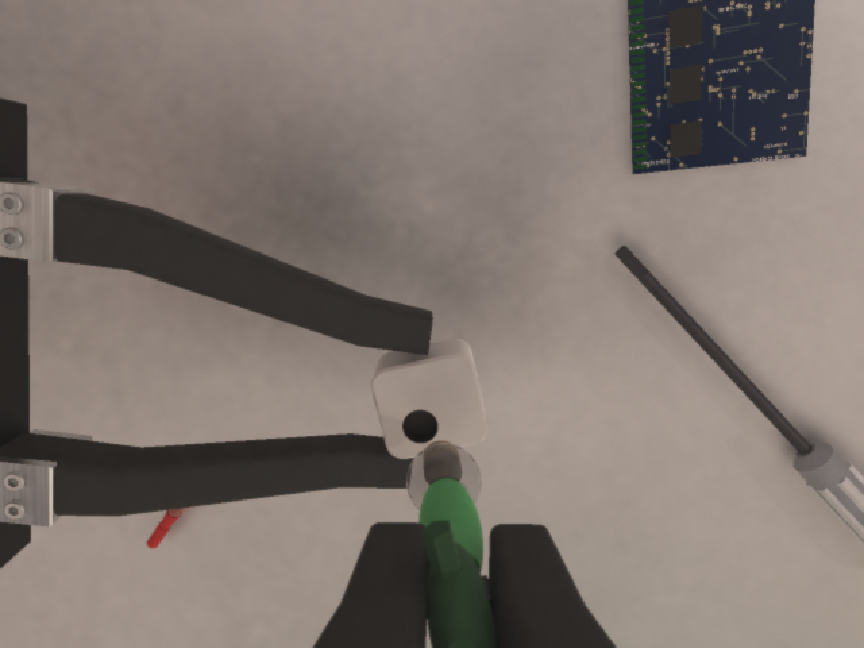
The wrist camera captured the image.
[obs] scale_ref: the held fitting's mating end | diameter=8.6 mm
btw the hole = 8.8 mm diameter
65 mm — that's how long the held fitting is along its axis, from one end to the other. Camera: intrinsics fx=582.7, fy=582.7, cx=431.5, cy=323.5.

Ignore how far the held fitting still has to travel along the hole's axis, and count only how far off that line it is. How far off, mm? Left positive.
-5.4 mm
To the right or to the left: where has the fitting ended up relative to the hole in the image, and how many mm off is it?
To the right, 5.4 mm
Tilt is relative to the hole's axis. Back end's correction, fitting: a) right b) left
b
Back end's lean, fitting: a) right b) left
a
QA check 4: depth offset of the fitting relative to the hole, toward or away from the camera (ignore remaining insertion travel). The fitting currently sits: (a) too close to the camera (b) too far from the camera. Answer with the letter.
b
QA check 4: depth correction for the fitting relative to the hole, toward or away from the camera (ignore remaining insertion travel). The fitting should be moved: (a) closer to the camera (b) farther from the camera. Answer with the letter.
a
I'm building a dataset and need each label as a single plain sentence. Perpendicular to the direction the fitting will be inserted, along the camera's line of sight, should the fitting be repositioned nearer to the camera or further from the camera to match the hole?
It should be repositioned nearer to the camera.
